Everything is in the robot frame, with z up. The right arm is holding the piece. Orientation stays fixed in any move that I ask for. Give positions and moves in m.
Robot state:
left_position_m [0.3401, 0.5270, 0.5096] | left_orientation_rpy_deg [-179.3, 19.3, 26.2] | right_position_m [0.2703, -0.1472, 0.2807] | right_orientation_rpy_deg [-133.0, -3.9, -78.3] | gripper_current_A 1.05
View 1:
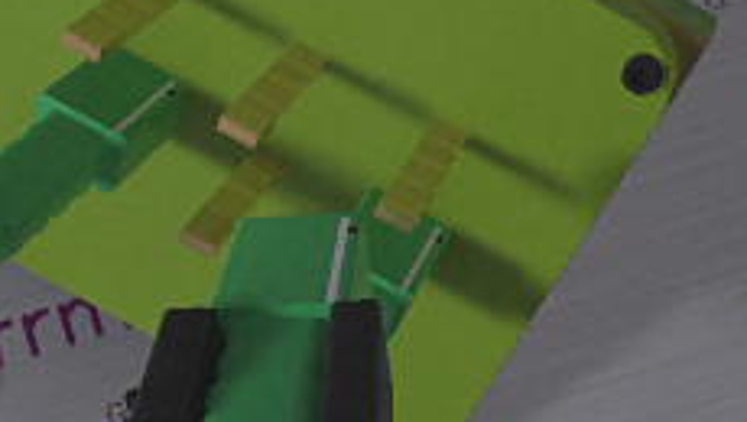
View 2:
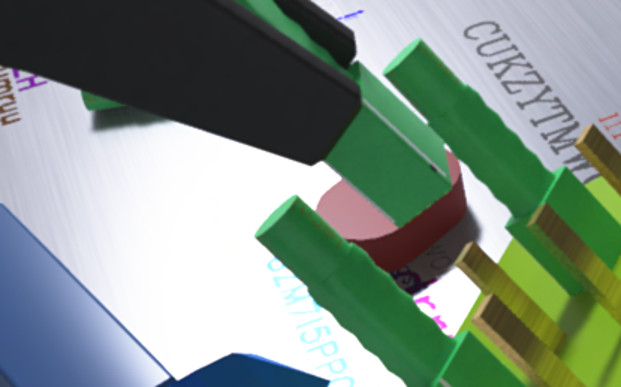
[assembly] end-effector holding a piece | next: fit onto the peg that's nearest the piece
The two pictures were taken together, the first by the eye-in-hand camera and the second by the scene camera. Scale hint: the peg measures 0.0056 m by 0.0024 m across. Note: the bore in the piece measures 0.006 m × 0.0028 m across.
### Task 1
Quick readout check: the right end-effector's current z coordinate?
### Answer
0.2807 m
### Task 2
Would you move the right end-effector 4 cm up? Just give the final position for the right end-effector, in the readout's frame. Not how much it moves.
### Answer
[0.2703, -0.1472, 0.3207]
